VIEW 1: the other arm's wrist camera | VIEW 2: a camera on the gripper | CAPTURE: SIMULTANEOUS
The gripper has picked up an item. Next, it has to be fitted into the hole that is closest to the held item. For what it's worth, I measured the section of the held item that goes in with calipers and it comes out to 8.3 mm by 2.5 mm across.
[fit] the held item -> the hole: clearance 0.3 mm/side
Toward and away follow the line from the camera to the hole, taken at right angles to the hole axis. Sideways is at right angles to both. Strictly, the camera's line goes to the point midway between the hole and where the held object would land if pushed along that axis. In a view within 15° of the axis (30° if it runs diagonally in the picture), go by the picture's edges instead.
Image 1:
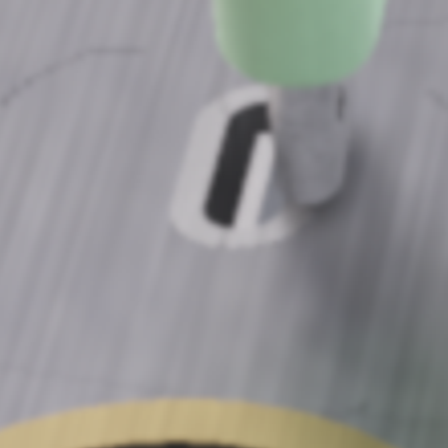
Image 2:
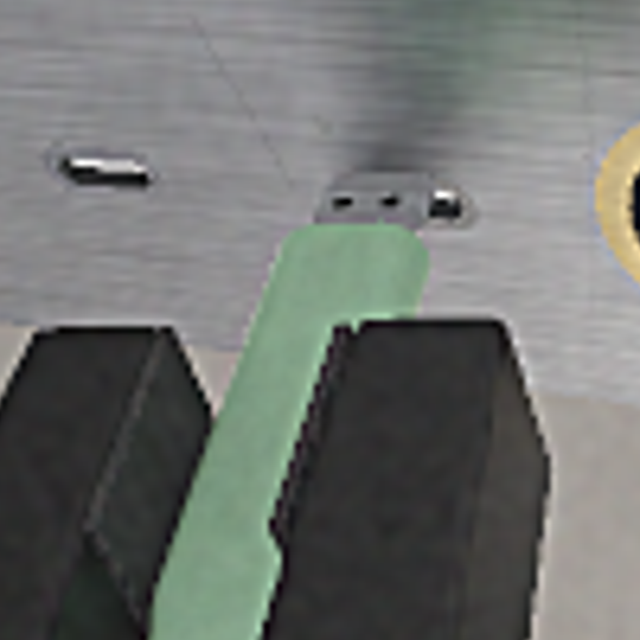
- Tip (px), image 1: (318, 133)
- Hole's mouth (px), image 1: (254, 164)
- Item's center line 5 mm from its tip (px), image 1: (310, 34)
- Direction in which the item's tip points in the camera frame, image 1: [0.07, 0.75, 0.66]
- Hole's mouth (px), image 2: (407, 200)
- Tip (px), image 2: (382, 183)
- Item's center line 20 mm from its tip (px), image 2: (308, 394)
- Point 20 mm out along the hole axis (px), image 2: (296, 418)
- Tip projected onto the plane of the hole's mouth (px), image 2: (386, 175)
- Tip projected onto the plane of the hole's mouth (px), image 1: (320, 150)
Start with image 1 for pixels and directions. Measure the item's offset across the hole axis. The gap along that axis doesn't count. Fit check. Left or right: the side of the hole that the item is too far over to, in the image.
Right
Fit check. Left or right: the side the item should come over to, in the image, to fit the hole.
Left
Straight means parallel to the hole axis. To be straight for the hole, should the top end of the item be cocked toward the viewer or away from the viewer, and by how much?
Away from the viewer, 10°
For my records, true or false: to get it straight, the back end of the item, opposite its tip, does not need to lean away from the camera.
False
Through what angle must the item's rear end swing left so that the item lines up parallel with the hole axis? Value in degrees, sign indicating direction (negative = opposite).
1
